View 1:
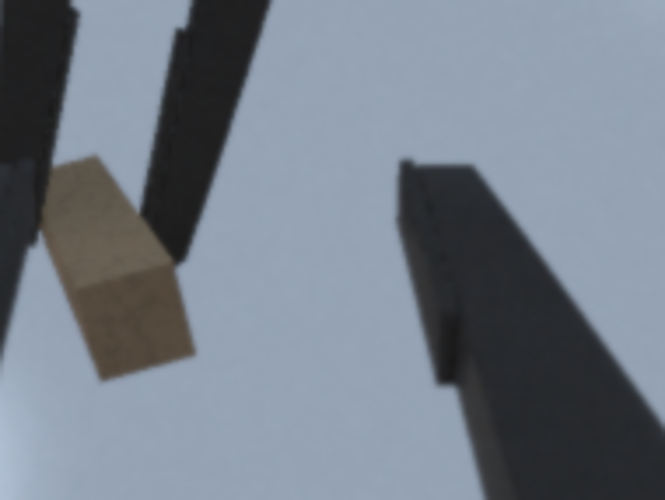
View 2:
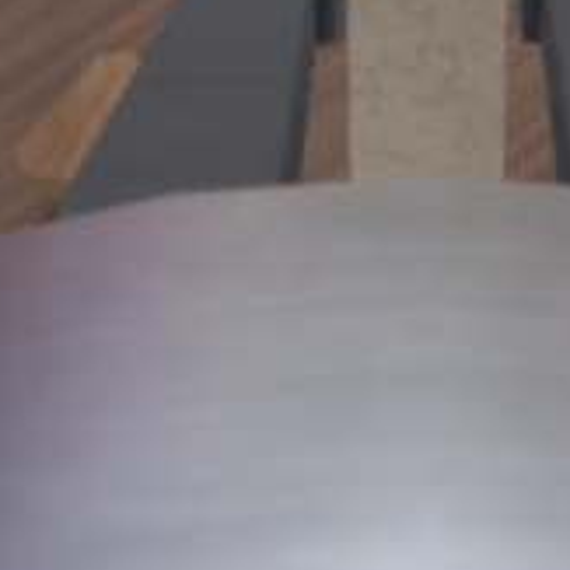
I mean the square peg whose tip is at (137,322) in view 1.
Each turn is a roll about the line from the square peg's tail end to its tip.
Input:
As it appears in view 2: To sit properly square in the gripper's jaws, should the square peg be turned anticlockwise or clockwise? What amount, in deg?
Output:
25 degrees anticlockwise

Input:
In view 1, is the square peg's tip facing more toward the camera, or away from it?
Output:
Toward

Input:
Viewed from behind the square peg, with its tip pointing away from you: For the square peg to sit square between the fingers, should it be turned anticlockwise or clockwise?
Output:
Anticlockwise

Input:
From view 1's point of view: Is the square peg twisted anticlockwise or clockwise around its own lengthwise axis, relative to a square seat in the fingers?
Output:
Anticlockwise
